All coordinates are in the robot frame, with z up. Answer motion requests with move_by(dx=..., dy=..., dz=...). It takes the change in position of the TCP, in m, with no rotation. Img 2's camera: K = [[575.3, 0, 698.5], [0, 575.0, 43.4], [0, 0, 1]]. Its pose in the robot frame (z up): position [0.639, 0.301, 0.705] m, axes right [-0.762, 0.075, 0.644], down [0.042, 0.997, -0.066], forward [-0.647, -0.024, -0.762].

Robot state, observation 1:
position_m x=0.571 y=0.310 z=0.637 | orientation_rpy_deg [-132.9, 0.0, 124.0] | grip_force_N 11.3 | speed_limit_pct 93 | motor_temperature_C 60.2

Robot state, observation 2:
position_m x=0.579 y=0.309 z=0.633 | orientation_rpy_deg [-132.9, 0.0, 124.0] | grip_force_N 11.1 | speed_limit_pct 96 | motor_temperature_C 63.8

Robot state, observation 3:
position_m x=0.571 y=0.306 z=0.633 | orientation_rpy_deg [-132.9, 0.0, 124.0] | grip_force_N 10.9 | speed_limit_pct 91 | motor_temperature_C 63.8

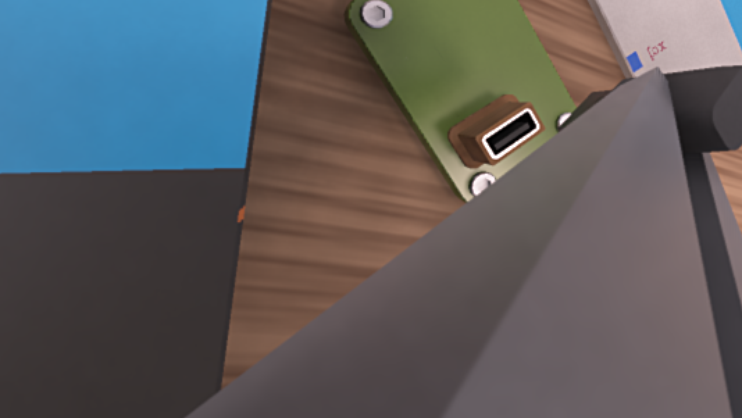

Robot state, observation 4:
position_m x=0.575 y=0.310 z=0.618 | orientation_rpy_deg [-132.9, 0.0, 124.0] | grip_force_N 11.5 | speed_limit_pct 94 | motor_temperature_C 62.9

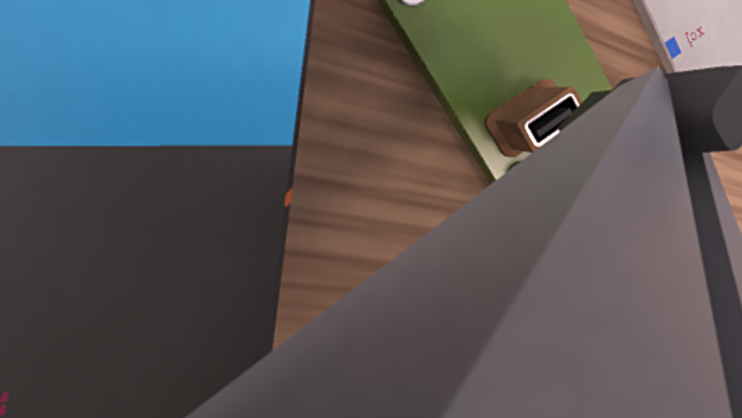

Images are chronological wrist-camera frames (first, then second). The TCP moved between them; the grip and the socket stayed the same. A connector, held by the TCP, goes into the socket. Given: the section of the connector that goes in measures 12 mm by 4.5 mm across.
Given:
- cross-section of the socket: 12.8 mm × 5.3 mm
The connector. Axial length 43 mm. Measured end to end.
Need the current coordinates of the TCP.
x=0.575 y=0.310 z=0.618

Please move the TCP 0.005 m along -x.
move_by(dx=-0.005, dy=0.000, dz=0.000)

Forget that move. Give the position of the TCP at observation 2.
x=0.579 y=0.309 z=0.633

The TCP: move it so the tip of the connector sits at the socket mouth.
move_by(dx=0.000, dy=0.001, dz=-0.013)
